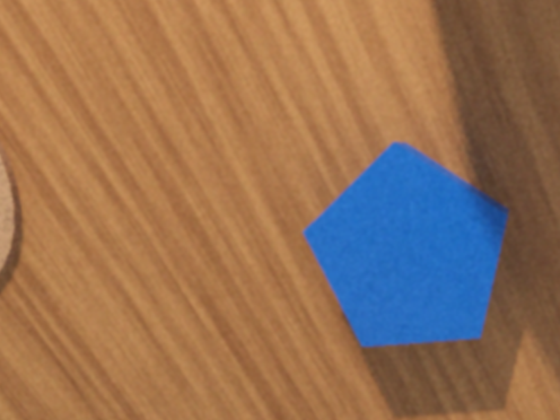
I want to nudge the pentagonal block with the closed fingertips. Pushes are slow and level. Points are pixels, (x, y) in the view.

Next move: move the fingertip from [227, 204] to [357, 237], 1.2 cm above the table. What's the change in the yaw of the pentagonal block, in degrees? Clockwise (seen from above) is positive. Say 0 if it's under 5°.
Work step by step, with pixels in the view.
In the view, it goes mostly right.
The center of mass is at [415, 253].
The push's line passes through the center of mass.
Pushing right, through the center of mass, slides it with almost no turn.
Answer: 0
